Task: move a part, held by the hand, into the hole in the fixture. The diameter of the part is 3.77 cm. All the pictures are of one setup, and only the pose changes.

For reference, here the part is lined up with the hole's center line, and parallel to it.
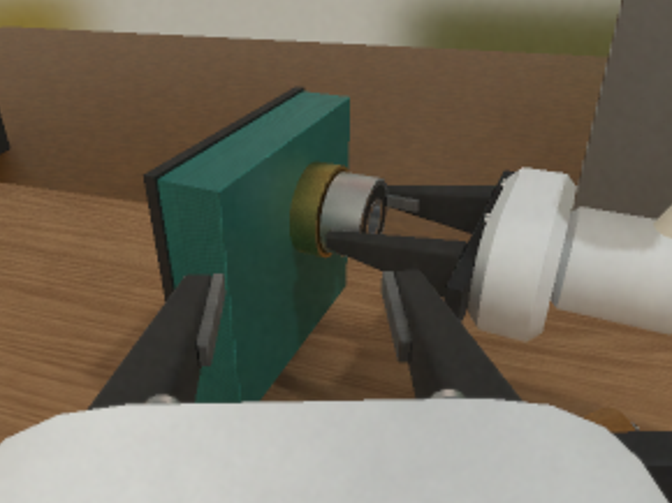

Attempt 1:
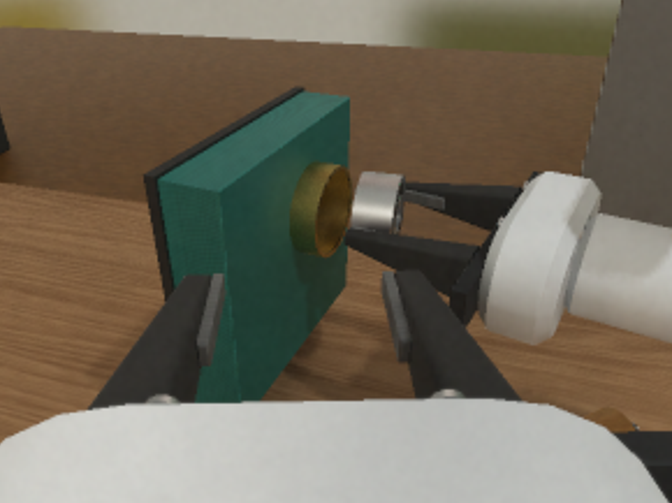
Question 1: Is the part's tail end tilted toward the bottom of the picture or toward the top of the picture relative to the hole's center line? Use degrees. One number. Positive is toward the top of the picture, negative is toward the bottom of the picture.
4
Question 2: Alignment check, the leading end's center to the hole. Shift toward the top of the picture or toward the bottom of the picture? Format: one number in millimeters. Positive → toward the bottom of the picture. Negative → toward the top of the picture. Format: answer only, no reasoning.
3
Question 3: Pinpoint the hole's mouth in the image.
[334, 212]
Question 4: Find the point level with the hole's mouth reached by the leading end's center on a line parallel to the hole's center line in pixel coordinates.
[344, 207]
